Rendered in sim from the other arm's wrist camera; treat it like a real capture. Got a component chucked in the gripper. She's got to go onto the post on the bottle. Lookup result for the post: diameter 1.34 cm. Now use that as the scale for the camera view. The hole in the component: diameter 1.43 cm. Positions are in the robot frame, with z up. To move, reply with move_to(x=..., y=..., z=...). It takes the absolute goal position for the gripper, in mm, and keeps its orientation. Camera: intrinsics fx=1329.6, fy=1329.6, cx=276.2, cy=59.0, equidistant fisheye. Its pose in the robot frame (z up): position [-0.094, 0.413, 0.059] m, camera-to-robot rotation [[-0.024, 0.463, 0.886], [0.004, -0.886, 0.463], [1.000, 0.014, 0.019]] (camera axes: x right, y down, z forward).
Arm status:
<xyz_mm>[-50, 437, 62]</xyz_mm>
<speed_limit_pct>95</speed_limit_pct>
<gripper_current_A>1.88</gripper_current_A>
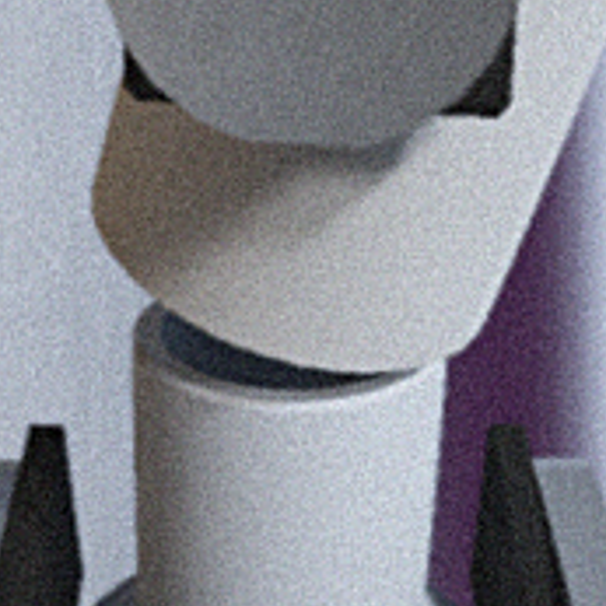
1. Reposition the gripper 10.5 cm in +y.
move_to(x=-50, y=542, z=62)
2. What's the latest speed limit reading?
95%
